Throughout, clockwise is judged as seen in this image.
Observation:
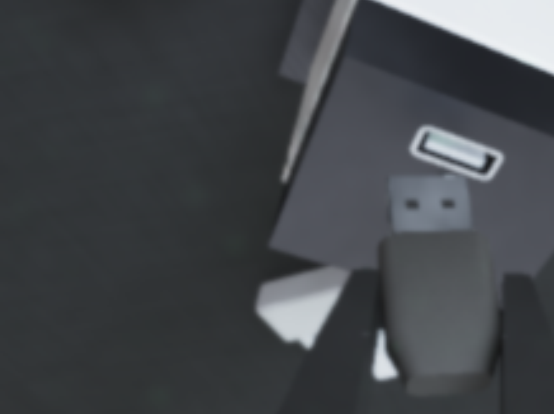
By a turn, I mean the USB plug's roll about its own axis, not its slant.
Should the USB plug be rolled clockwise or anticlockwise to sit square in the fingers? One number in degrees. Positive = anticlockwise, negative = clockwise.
+6
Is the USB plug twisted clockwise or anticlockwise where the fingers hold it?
Clockwise
